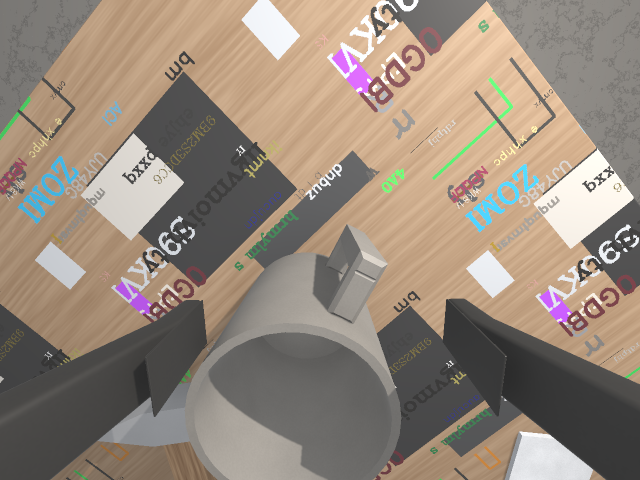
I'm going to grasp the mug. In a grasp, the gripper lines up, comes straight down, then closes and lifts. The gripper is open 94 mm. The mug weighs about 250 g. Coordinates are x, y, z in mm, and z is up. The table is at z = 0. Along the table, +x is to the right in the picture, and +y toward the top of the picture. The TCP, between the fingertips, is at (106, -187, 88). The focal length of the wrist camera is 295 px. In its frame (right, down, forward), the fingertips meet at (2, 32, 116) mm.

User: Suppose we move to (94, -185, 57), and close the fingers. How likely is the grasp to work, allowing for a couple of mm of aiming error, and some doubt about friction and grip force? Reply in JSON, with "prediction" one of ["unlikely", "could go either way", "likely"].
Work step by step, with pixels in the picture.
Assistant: Open fingertips: (203, 289) and (393, 288)
Their height above the table: 57 mm
Way in: clear.
The fingers overlap it by 43 mm from their tips.
Width at the pads: 45 mm
Once gripped, the pads press on it head-on.
Weight: about 250 g
Center of mass: (307, 332), 30 mm horizontally from the middle of where it's gripped
The pads can hold that.
Answer: {"prediction": "likely"}

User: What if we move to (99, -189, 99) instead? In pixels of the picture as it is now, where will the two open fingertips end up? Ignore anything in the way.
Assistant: (174, 341) and (436, 340)

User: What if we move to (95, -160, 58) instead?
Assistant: (201, 239) and (398, 238)

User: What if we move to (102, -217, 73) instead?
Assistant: (214, 365) and (415, 364)

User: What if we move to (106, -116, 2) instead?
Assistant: (249, 152) and (398, 151)

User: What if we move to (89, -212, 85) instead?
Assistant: (172, 373) and (395, 372)

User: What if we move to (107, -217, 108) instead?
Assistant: (193, 428) and (461, 428)

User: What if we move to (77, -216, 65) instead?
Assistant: (169, 354) and (359, 353)
